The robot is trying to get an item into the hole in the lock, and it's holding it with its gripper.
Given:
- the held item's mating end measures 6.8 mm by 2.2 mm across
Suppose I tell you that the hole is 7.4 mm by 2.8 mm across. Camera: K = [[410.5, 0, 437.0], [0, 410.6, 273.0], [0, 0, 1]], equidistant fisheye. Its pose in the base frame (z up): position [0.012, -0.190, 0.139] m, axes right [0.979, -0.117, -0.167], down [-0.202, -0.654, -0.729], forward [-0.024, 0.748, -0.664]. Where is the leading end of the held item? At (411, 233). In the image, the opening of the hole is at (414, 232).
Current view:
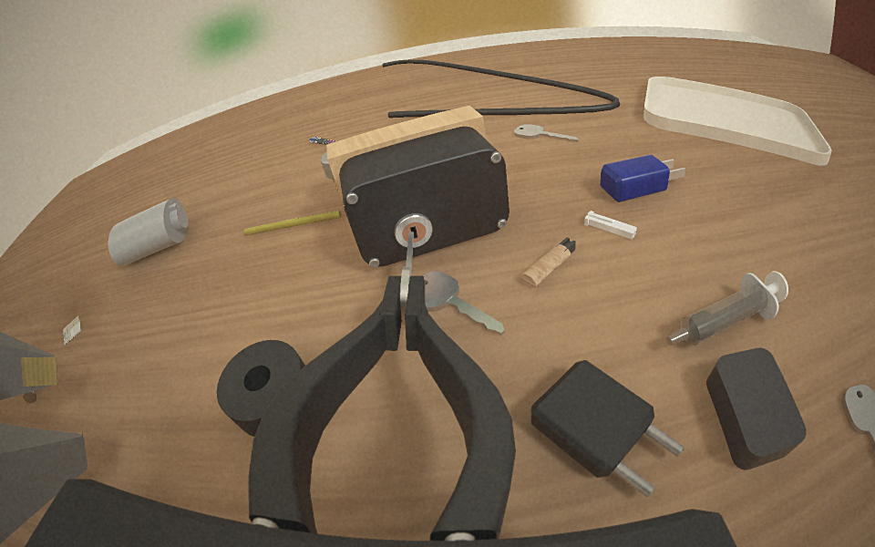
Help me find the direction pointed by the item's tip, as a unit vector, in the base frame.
[0.12, 0.99, 0.00]
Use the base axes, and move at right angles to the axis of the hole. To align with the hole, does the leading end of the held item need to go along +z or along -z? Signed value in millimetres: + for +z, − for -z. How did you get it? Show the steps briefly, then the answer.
Move right ≈ 1.5 mm, along [0.98, 0.15, 0.11]
Move to the far side ≈ 1.4 mm, along [0.10, 0.02, -0.99]
z: 1.5 × 0.11 + 1.4 × -0.99 = -1.2 mm
Final answer: -1.2
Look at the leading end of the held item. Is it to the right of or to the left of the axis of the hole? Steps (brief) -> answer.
Tip at (411, 233), hole at (414, 232)
Gap along the axis ≈ 2.3 mm
Pushed straight in, it lands at (410, 231)
Its miss has a component of 2.9 px left
Scale that way ≈ 1.94 px/mm
Offset = 2.9 / 1.94 = 1.5 mm
Final answer: left
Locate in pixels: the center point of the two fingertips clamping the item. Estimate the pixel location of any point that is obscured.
(406, 292)
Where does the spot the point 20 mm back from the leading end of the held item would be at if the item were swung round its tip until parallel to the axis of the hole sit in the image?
(420, 256)
